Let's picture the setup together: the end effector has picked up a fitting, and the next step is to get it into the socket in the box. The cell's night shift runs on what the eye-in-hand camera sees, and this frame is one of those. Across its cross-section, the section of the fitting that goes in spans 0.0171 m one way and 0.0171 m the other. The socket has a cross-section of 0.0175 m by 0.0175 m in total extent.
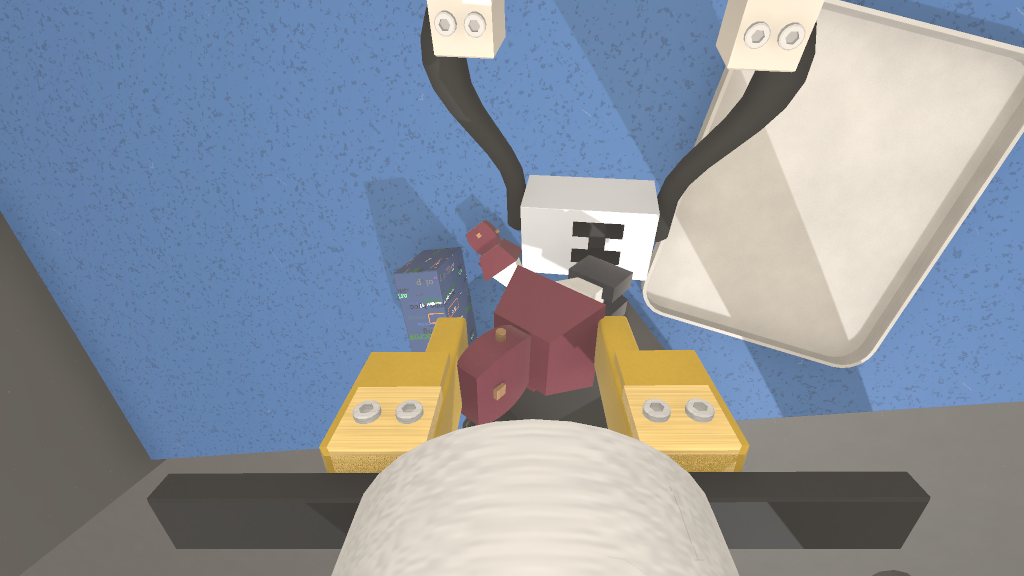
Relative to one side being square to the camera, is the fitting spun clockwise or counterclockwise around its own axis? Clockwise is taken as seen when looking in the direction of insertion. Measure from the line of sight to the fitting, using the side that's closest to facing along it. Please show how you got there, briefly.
Across its leading end, its midline runs from [588, 275] to [628, 292]
Square to the camera, that would run from [593, 265] to [623, 301]
So it's rolled about 34° counterclockwise
So: Counterclockwise

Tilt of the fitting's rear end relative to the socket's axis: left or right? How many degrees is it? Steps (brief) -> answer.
Leading end at [608, 283]
50 mm back along its center line: [515, 358]
If it were straight, that would be at [607, 404]
The difference has a component of 93.5 px left
At about 3.7 px/mm, that's 93.5 / 3.7 = 25.3 mm
Its rear end leans asin(25.3 / 50) = 30° that way, so its leading end points right
So: 30 degrees left

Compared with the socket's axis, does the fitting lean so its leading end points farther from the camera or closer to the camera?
Farther

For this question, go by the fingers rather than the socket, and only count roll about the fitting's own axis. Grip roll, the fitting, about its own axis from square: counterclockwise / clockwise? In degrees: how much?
3 degrees clockwise

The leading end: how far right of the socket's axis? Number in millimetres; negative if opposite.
4.3

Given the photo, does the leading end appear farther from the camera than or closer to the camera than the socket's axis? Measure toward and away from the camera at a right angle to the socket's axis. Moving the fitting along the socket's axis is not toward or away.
Farther

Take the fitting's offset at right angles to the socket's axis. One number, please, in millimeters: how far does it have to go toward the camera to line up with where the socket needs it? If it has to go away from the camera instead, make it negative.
+9.6 mm

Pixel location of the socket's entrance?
[596, 244]

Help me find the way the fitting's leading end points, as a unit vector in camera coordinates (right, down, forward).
[0.63, -0.42, 0.65]

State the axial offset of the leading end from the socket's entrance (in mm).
10.4

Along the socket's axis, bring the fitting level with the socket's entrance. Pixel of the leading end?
[608, 265]

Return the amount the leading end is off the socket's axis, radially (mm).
10.5
